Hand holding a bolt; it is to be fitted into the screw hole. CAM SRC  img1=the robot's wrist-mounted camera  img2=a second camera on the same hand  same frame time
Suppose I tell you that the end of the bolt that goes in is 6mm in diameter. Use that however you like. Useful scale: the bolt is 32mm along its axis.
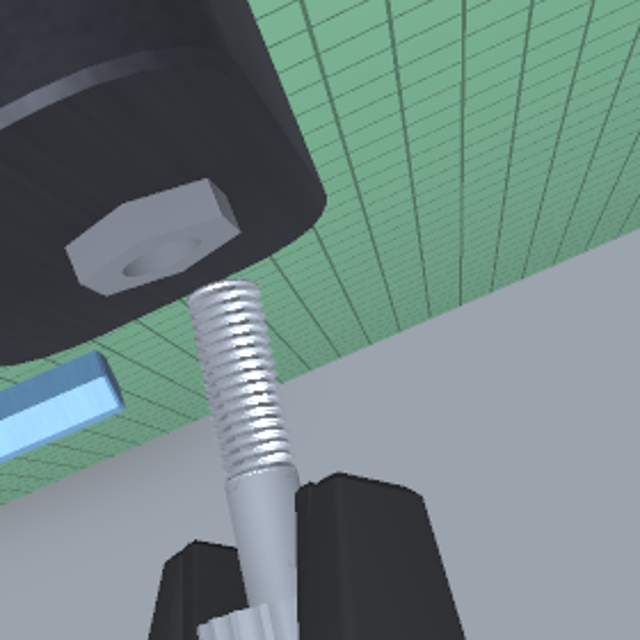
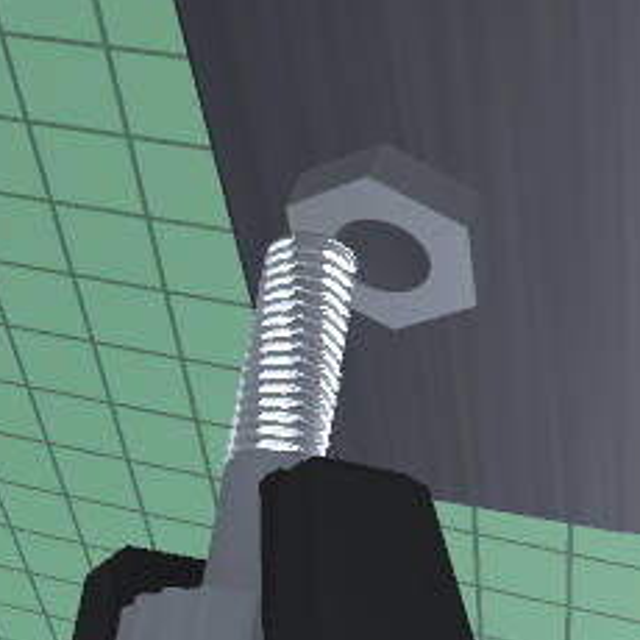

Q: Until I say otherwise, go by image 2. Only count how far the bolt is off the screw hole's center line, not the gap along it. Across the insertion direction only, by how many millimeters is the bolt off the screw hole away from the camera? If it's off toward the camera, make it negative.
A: -1.8 mm

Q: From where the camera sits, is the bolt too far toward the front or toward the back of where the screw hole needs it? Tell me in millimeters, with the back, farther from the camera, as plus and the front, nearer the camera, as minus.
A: -1.8 mm

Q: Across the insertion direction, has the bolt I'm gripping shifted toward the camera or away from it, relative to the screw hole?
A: It has shifted toward the camera.

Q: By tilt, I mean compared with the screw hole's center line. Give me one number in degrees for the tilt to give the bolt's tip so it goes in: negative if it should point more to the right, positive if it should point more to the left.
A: -12°

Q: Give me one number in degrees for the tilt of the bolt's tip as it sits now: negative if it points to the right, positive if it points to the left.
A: +12°

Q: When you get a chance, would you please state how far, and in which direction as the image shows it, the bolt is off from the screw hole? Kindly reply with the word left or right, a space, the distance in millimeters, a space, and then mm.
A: left 4.0 mm

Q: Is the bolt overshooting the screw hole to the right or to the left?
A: left

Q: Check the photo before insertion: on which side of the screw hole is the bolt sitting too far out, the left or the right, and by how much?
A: The left, 4.0 mm

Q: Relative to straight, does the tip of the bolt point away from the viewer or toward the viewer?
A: toward

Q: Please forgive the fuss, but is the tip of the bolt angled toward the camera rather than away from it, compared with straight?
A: Yes
